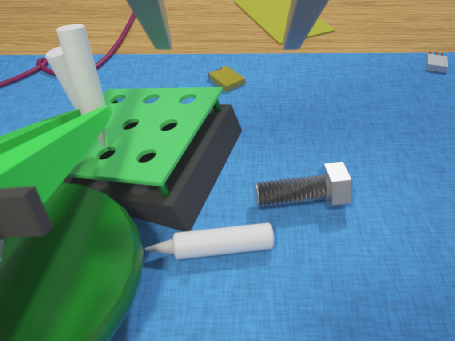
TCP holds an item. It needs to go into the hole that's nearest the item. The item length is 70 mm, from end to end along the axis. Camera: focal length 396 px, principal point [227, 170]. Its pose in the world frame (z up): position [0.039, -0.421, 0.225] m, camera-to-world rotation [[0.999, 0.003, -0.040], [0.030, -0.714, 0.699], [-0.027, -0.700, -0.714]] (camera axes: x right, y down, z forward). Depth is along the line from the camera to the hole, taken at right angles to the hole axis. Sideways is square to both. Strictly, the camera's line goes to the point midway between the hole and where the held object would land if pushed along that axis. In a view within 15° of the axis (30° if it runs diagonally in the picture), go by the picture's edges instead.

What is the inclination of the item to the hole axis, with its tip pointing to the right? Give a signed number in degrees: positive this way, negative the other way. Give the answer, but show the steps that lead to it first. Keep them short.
Tip at [103, 146]
50 mm back along its center line: [80, 64]
If it were straight, that would be at [63, 73]
The difference has a component of 20.0 px to the right
At about 1.9 px/mm, that's 20.0 / 1.9 = 10.5 mm
Its rear end leans asin(10.5 / 50) = 12° that way, so its tip points to the left
So: -12

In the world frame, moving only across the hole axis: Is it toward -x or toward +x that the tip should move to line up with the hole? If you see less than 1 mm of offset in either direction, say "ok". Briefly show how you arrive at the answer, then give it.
Move to the right ≈ -0.7 mm, along [0.84, 0.53, 0.14]
Move further from the camera ≈ -0.3 mm, along [-0.51, 0.85, -0.16]
x: -0.7 × 0.84 + -0.3 × -0.51 = -0.4 mm
So: ok

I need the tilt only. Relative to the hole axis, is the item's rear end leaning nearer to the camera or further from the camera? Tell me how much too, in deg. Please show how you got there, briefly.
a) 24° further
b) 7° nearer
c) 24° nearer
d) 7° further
If it were straight, the item would be seen about 60° from end-on
It's seen about 67° from end-on
Its rear end leans 67 - 60 = 7° further from the camera, so its tip points nearer to the camera
So: d

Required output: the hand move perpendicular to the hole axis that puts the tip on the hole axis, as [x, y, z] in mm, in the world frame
[-0.4, -0.6, 0.0]

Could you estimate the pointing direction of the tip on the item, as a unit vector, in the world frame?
[0.08, -0.28, -0.96]

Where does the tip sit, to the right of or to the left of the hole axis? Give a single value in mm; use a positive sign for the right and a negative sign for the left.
0.7
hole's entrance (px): [106, 153]
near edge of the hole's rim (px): [108, 157]
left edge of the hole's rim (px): [96, 157]
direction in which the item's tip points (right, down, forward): [0.10, 0.87, 0.49]
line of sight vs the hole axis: 59°
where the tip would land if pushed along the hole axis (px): [107, 152]
